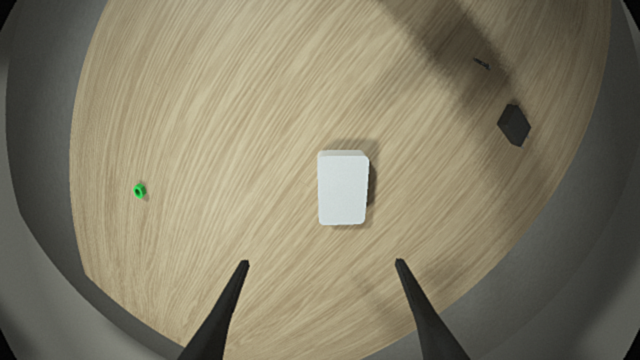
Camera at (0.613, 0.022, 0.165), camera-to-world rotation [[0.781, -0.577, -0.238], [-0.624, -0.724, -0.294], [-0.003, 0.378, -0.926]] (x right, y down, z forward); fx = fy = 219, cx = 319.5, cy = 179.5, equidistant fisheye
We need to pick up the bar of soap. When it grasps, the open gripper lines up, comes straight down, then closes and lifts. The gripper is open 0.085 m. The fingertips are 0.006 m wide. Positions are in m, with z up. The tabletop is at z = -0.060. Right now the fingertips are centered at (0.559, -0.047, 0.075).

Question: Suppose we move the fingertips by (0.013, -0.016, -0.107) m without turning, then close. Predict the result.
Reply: The fingers miss it, and close on air.
